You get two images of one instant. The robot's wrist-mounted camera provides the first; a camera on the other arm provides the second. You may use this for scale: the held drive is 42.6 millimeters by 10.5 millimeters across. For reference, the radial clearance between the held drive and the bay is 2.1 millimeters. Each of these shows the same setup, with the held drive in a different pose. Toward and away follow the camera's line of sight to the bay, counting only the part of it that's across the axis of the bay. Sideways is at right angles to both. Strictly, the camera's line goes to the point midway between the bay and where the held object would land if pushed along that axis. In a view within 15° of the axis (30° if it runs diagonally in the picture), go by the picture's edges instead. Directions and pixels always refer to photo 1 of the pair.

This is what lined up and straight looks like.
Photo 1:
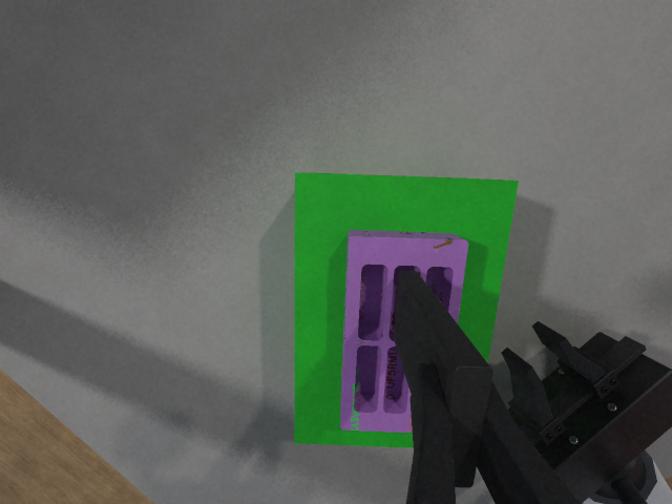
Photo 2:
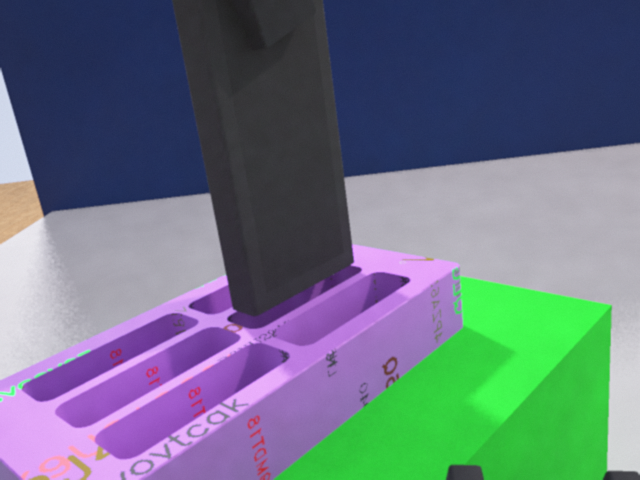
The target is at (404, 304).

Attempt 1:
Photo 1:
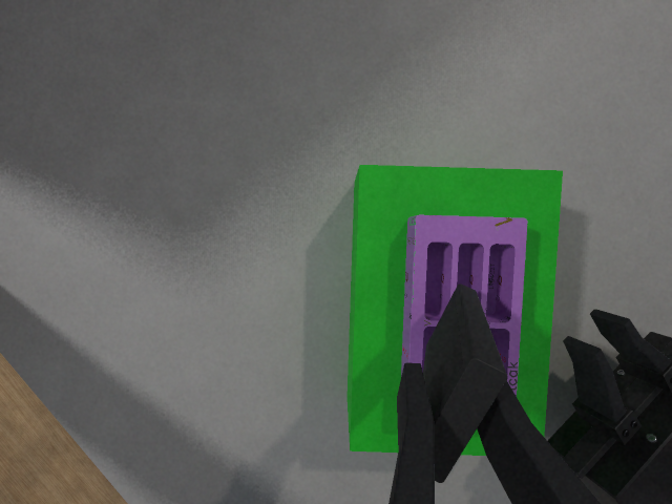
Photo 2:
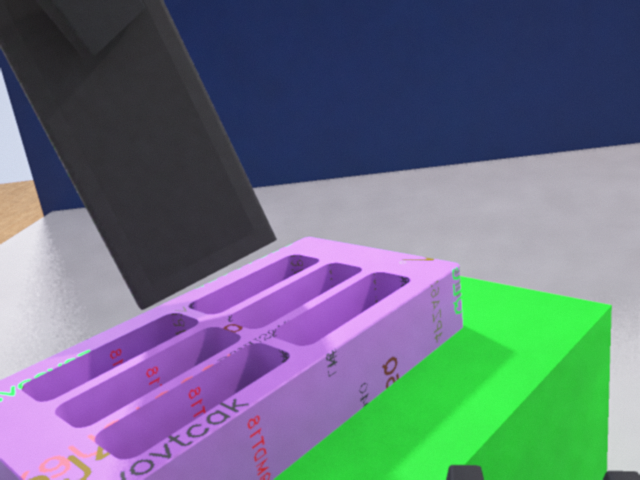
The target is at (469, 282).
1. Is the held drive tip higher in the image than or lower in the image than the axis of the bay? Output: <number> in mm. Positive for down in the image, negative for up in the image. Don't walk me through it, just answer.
+24.1

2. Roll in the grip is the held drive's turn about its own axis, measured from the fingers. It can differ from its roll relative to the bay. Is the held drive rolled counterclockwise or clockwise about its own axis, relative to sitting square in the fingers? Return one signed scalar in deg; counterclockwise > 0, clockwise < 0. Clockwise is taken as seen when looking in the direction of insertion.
-20

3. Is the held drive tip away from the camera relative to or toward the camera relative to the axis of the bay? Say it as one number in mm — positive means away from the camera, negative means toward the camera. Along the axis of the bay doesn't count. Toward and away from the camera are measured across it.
-3.7

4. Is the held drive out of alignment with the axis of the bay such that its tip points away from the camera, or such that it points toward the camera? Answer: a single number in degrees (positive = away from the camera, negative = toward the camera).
+14

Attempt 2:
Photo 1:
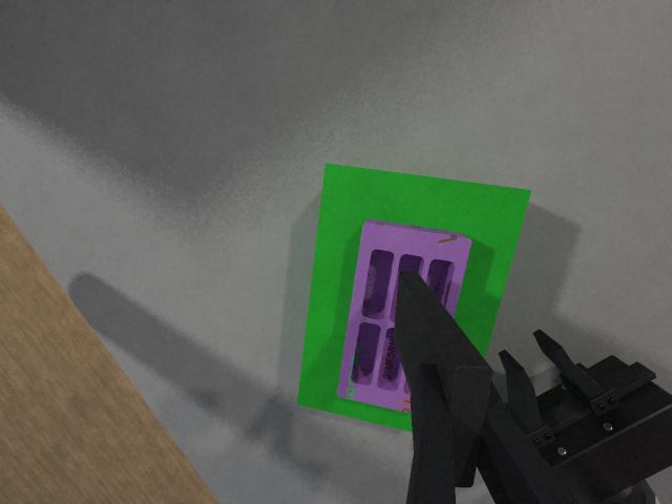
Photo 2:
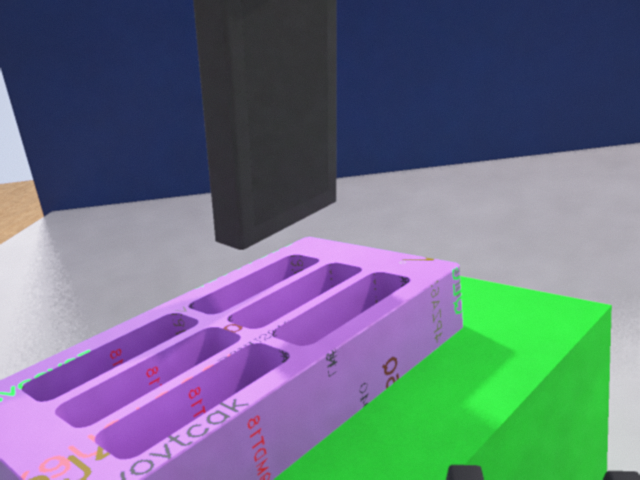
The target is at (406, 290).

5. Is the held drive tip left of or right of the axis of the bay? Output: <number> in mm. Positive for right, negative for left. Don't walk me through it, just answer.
-1.6

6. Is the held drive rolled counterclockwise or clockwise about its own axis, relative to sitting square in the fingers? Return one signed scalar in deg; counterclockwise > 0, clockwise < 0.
0

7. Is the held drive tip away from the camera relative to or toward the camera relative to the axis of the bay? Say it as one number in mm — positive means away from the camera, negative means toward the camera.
+1.2

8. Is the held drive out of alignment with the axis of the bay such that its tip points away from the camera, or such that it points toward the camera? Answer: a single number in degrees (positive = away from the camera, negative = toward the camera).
-2

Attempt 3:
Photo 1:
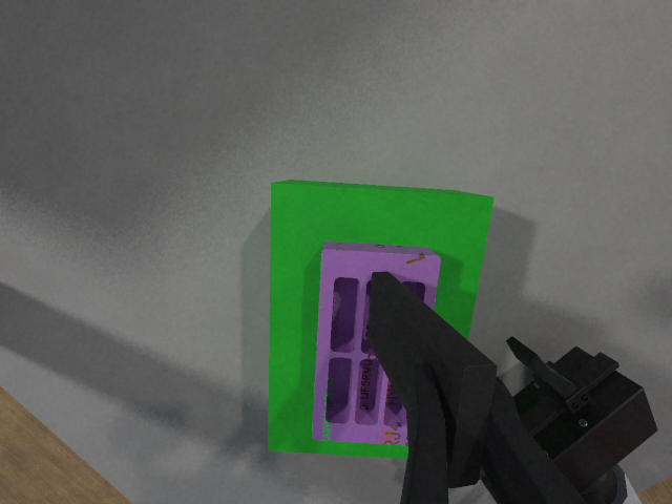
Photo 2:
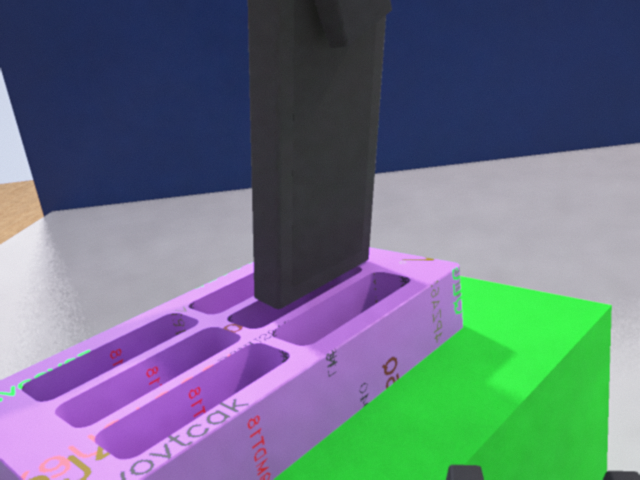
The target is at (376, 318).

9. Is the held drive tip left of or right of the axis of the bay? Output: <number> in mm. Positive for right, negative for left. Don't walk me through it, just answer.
+2.6

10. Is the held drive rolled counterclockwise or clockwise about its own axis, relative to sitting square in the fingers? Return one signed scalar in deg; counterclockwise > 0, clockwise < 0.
0

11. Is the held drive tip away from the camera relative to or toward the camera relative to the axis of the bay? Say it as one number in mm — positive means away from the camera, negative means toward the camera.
-7.0
